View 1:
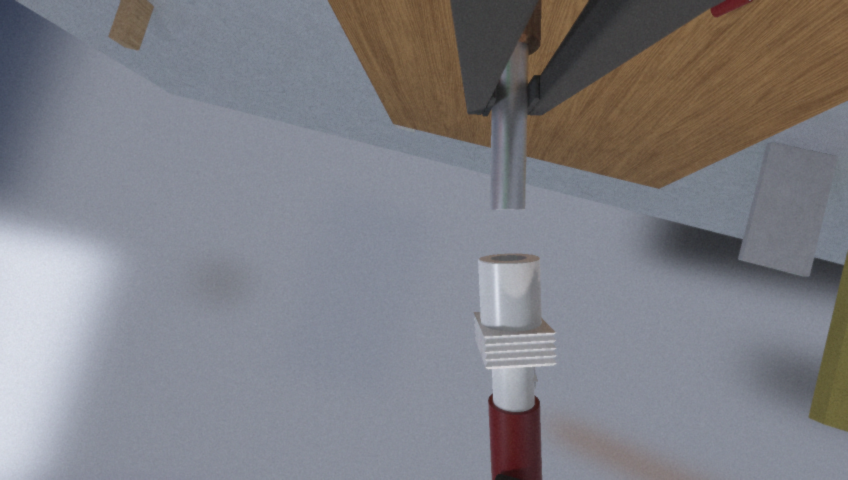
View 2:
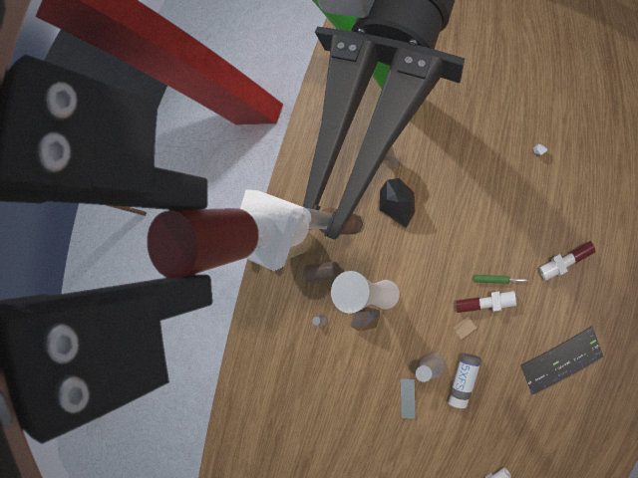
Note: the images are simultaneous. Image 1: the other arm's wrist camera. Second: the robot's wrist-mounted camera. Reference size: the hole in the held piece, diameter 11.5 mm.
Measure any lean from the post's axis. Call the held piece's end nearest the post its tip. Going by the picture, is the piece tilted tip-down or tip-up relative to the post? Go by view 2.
tip-up
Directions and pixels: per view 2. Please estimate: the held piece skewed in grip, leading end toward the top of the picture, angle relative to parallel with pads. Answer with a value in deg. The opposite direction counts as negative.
5
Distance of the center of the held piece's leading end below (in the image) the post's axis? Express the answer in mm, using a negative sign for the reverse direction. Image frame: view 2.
4.0
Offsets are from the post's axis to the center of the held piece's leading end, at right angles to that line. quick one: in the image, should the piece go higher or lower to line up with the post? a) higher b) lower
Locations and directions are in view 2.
a
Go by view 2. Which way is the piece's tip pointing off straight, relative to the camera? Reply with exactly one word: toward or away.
away
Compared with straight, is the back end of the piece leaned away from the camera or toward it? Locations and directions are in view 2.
Toward the camera
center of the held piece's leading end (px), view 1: x=508, y=257
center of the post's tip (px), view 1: x=507, y=209
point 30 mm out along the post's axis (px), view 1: x=505, y=306
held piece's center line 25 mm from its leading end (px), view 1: x=511, y=333
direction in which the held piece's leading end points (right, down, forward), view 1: [-0.06, -0.99, -0.11]
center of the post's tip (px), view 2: x=301, y=217
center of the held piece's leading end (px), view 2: x=289, y=225
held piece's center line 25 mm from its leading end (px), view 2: x=265, y=229
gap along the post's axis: 15.3 mm
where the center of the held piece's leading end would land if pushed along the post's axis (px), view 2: x=301, y=225
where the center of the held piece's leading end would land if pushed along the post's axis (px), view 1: x=509, y=210
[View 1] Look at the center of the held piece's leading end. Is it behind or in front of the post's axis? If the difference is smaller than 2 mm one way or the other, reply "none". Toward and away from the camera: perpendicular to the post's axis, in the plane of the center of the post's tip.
behind
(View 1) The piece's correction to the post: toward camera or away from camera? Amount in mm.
Toward camera, 3.9 mm.
